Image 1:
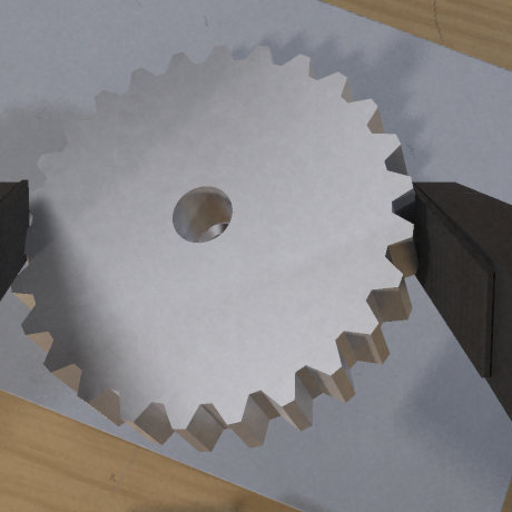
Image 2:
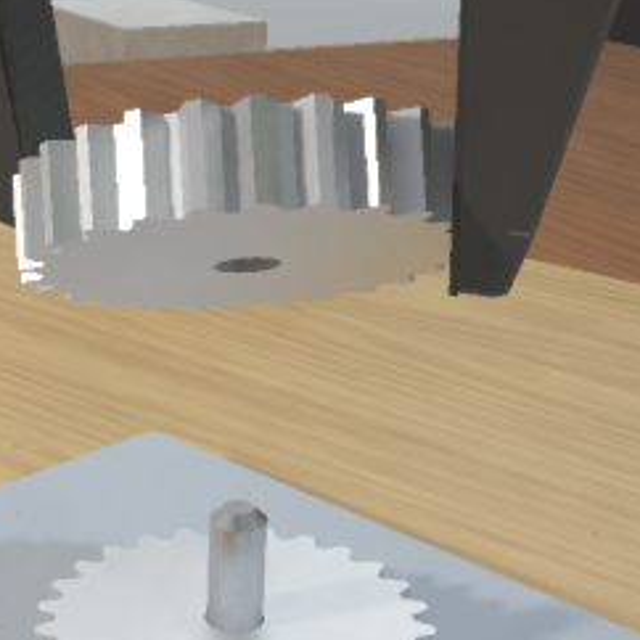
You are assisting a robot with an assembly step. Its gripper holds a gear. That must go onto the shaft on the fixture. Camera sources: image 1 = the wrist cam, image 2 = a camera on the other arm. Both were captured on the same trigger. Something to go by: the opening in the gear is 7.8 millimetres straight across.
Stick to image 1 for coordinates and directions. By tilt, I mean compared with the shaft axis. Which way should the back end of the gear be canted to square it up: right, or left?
It should be canted right.

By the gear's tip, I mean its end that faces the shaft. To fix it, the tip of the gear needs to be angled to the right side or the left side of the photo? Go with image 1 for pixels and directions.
It needs to be angled to the left side.

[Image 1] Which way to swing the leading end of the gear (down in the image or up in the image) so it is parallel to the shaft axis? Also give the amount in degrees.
Up, 25 degrees

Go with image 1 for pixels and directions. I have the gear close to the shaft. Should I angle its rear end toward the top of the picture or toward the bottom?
Bottom

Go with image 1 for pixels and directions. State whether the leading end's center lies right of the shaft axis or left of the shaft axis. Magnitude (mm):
Left, 0.1 mm
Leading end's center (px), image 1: [223, 248]
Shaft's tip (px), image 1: [223, 245]
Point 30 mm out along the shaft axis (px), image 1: [224, 247]
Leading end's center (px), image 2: [247, 265]
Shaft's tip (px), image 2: [239, 507]
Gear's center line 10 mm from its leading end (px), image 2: [242, 177]
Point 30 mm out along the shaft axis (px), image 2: [248, 270]
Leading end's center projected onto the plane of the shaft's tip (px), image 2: [237, 507]
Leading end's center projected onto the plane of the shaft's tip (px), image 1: [222, 246]

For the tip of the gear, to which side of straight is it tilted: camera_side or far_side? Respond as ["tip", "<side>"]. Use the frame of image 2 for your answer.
["tip", "camera_side"]

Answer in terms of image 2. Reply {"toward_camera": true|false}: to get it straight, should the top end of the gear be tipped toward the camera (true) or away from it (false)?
{"toward_camera": true}
